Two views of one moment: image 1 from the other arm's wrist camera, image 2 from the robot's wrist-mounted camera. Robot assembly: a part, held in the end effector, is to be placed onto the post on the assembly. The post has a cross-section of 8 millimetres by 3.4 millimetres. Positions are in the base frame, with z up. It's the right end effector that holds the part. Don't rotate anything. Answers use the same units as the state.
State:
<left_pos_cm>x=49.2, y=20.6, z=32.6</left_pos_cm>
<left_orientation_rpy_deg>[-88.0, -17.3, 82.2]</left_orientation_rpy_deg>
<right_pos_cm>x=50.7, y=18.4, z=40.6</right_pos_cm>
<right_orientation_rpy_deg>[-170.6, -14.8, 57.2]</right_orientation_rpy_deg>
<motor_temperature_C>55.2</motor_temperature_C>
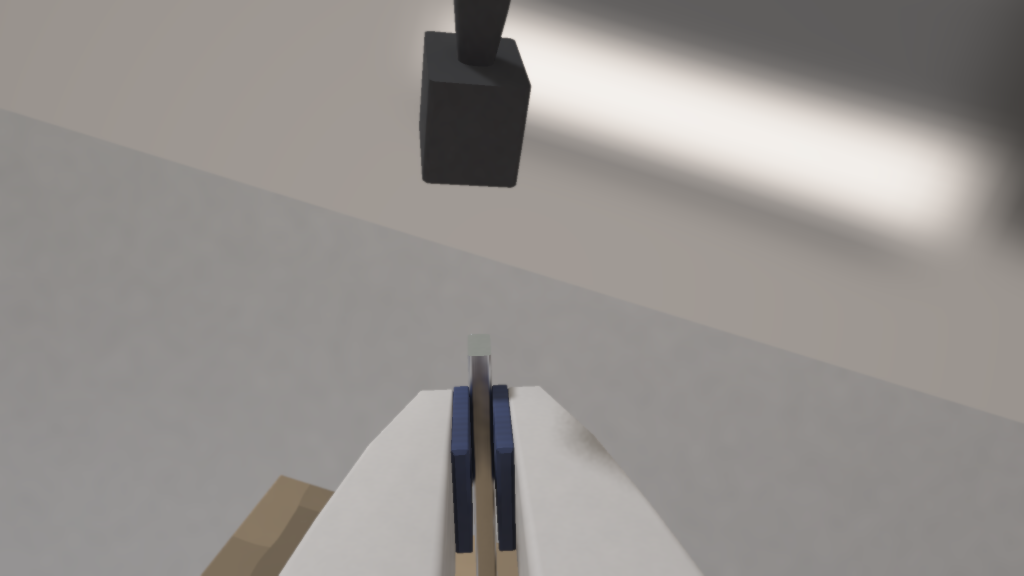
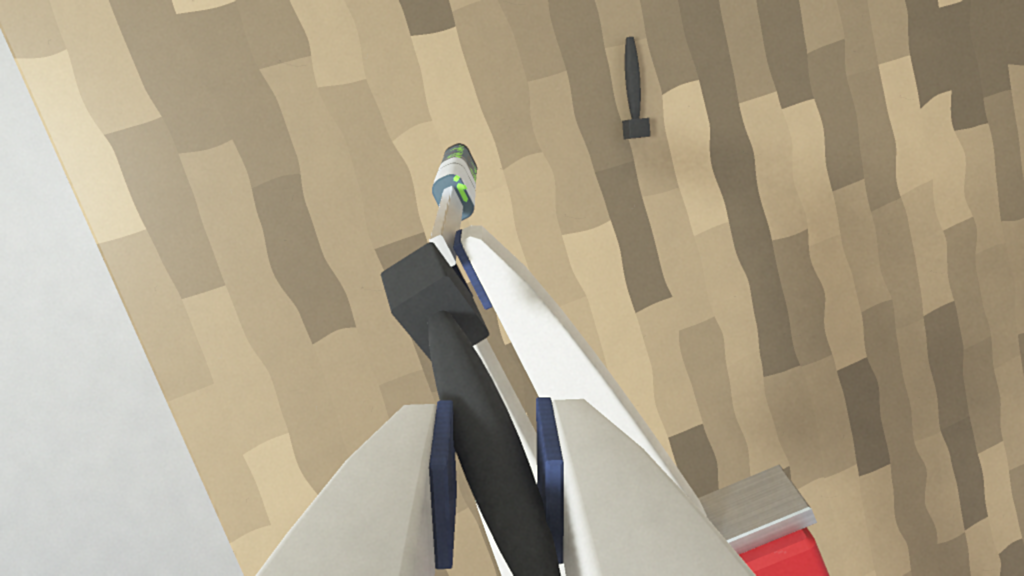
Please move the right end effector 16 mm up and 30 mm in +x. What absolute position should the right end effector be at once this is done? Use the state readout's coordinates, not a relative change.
x=53.7, y=18.4, z=42.2

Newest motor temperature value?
55.2 C
